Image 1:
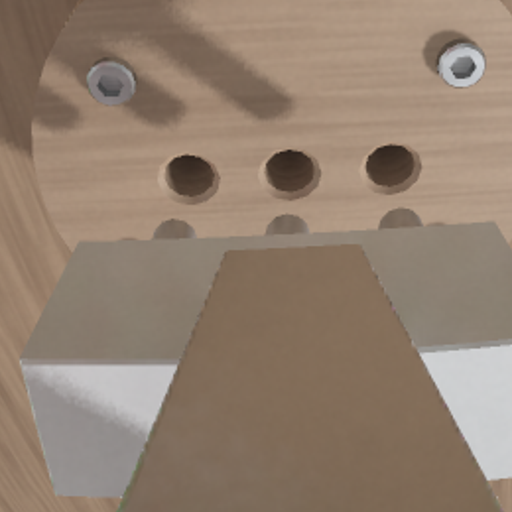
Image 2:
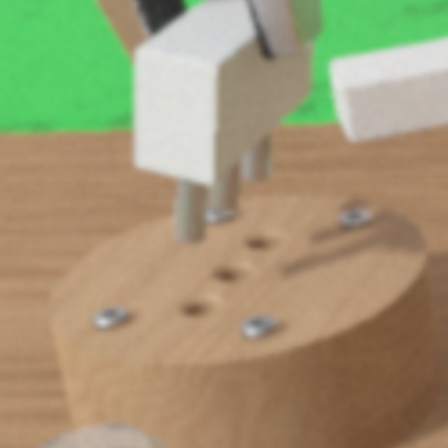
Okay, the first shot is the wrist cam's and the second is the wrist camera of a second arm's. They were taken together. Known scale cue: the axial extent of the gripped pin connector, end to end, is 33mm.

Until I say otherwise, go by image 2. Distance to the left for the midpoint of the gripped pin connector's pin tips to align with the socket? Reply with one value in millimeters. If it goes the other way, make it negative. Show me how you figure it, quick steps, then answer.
Leading end at (224, 205), socket at (234, 271)
Gap along the axis ≈ 11.5 mm
Pushed straight in, it lands at (235, 270)
Its miss has a component of 1.7 px to the right
Scale that way ≈ 6.15 px/mm
Offset = 1.7 / 6.15 = 0.3 mm
Answer: 0.3
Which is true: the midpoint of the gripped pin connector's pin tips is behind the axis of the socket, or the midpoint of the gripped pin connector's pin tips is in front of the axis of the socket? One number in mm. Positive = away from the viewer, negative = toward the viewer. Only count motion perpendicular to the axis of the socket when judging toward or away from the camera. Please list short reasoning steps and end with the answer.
Image 2: leading end at (224, 205), socket at (234, 271)
Image 1: leading end at (287, 234), socket at (289, 174)
Let g be the gap along the axis, d the offset away from image 2's camera, and s the offset to the right in image 2
s ≈ 0.3 mm
In image 2 it looks 10.7 mm out along the axis: 0.91 g + 0.41 d = 10.7
In image 1 it looks -0.5 mm across the axis (right is positive): -0.87 d - 0.5 s = -0.5
Solving: g = 11.6 mm, d = 0.4 mm
Answer: 0.4
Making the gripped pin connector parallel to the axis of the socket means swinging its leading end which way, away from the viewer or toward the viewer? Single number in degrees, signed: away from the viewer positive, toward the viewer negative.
-6
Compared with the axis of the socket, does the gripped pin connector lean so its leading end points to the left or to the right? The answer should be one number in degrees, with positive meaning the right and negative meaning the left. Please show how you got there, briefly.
Leading end at (224, 205)
30 mm back along its center line: (230, 32)
If it were straight, that would be at (192, 28)
The difference has a component of 36.1 px to the right
At about 6.47 px/mm, that's 36.1 / 6.47 = 5.6 mm
Its back end leans asin(5.6 / 30) = 11° that way, so its leading end points to the left
Answer: -11
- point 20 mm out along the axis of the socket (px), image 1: (295, 287)
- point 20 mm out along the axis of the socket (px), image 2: (213, 157)
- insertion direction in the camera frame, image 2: [0.13, 0.92, 0.36]
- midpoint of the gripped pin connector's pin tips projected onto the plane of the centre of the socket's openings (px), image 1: (285, 174)
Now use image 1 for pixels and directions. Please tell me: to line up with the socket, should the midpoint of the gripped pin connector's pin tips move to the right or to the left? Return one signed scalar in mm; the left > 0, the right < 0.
-0.5
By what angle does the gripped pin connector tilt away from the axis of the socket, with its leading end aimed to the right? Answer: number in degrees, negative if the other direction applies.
0
